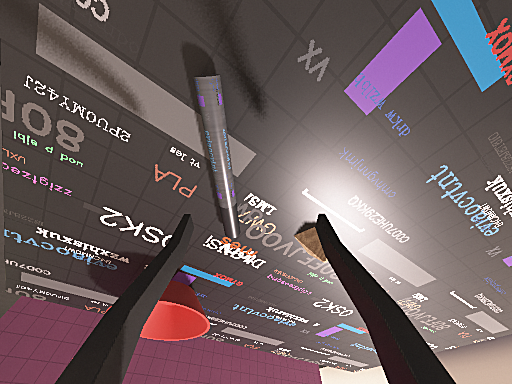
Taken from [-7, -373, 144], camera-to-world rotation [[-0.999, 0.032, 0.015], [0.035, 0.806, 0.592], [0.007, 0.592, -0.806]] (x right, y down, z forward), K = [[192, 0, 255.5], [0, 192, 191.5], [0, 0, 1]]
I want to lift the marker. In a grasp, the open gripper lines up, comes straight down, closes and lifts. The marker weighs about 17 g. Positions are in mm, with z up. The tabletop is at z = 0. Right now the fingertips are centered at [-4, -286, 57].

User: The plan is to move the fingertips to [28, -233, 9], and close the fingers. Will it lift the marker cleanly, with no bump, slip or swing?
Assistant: Yes.

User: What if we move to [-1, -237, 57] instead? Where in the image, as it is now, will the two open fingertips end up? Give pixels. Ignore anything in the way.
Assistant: [203, 266] and [303, 265]

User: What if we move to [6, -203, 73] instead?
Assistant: [198, 307] and [293, 307]

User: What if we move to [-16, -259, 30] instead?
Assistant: [222, 221] and [317, 220]

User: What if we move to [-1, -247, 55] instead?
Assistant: [200, 257] and [303, 256]

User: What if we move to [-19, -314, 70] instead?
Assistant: [202, 200] and [362, 199]

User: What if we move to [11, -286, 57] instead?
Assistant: [168, 221] and [292, 221]

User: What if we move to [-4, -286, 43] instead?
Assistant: [197, 206] and [311, 206]
